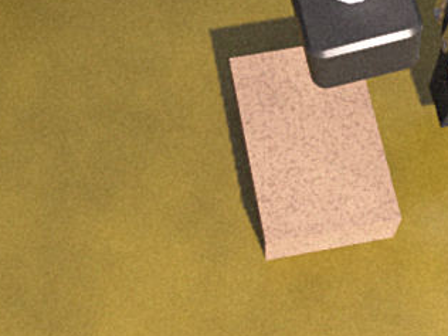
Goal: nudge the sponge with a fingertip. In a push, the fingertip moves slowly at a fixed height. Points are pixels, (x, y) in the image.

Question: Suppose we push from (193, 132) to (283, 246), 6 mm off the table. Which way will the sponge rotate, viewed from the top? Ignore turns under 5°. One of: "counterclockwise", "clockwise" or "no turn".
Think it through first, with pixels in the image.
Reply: In the image, it goes mostly down.
The center of mass is at (310, 147). Projected to the push's height, it's at (310, 153).
The push's line passes left of the center of mass.
Pushing down, left of the center of mass, turns it counterclockwise.
Answer: counterclockwise
